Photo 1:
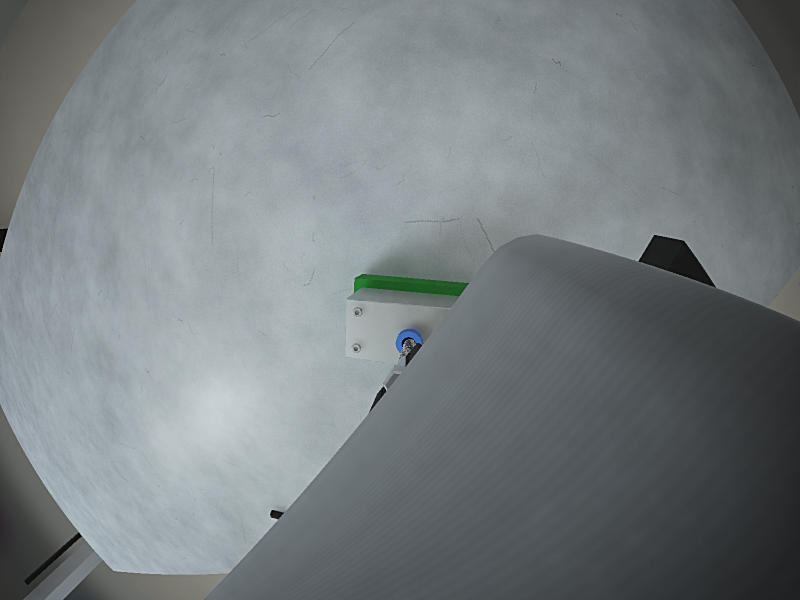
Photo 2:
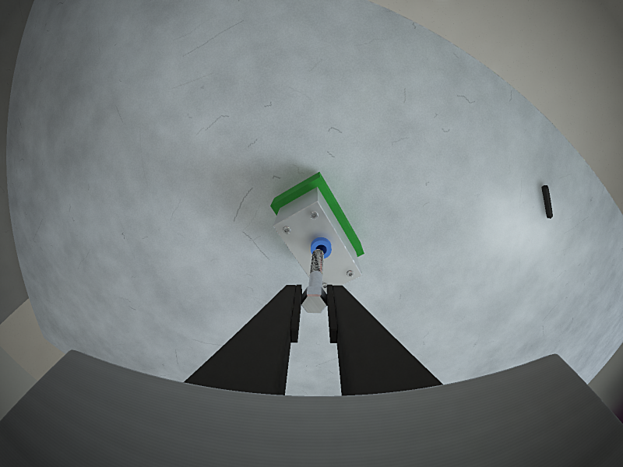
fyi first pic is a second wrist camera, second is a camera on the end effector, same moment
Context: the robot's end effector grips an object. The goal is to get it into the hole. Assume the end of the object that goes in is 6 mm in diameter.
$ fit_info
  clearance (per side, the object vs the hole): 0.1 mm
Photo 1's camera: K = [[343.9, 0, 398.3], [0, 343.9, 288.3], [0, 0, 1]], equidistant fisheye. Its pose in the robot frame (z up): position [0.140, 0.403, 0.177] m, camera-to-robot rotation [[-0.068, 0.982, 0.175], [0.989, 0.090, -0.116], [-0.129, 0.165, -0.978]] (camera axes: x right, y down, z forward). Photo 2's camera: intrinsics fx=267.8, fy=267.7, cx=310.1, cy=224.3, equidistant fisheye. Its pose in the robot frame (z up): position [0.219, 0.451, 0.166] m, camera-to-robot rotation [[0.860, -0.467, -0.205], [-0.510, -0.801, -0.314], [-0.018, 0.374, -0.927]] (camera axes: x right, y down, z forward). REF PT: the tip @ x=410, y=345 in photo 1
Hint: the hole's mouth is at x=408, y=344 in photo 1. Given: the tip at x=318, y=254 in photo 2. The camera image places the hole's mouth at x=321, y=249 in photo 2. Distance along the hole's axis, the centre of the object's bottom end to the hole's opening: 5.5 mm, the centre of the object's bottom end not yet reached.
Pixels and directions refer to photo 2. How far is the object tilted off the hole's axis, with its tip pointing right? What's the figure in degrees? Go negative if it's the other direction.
3

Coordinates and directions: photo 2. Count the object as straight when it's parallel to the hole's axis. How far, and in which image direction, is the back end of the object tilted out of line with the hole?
3° to the left
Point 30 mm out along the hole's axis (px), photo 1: x=399, y=371
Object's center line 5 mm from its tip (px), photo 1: x=409, y=349
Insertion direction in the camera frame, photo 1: [0.13, -0.17, 0.98]
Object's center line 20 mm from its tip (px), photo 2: x=316, y=274
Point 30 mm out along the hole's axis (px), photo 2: x=322, y=281
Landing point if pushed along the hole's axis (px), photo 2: x=317, y=249
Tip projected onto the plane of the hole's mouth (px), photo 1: x=411, y=341
